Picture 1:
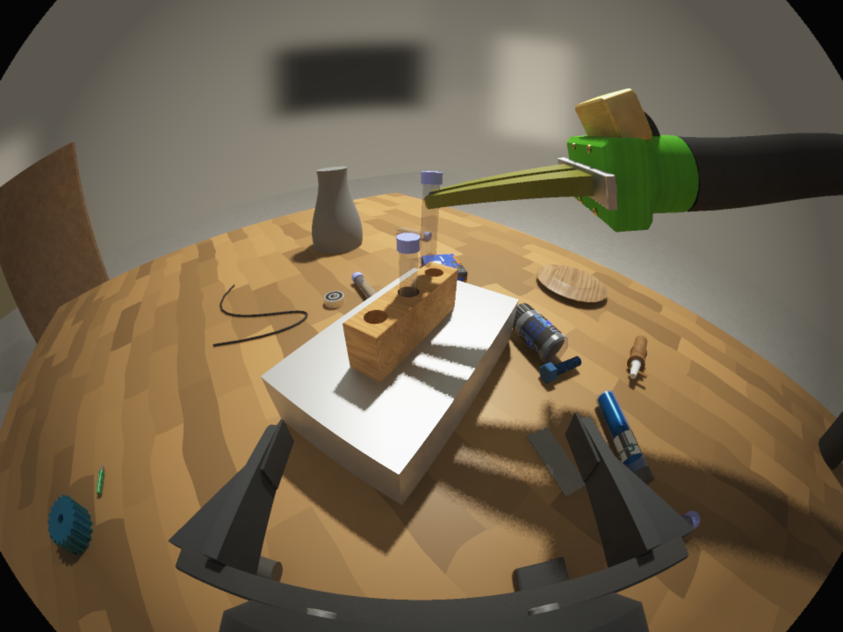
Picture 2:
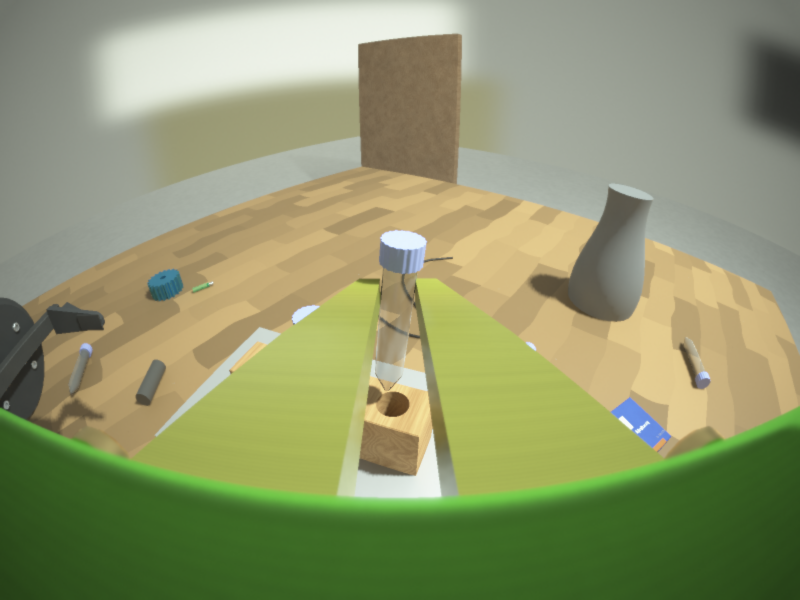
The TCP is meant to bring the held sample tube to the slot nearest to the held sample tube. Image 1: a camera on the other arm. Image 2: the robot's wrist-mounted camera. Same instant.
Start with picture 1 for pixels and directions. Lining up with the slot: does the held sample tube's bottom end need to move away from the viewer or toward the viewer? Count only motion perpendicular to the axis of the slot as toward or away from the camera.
away

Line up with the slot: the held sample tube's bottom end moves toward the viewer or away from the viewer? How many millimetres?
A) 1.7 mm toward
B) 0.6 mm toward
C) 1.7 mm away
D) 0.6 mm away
C

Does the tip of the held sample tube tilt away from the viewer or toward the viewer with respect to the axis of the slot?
toward

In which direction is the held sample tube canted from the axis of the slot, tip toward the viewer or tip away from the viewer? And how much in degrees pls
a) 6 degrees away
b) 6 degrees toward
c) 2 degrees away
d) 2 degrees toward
b

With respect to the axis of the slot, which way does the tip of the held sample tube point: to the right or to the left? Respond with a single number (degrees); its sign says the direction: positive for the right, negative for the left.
-1
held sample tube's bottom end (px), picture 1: (427, 267)
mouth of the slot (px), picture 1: (434, 272)
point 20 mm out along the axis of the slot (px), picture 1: (435, 247)
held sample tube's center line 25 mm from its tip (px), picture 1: (429, 233)
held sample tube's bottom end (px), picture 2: (387, 388)
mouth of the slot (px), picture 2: (392, 403)
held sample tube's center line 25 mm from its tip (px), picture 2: (391, 345)
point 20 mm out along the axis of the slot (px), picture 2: (392, 371)
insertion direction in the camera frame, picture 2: [0.00, 0.84, 0.55]
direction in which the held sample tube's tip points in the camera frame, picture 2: [-0.09, 0.83, 0.54]
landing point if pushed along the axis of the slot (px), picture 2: (387, 396)
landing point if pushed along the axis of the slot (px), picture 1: (427, 273)
